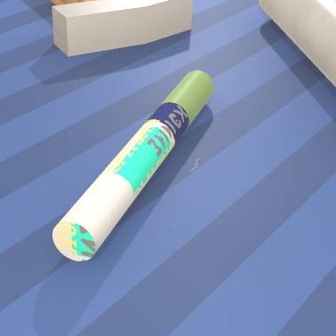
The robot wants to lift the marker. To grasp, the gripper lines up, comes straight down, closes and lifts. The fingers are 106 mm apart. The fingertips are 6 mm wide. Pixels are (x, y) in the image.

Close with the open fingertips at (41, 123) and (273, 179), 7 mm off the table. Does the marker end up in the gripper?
Yes
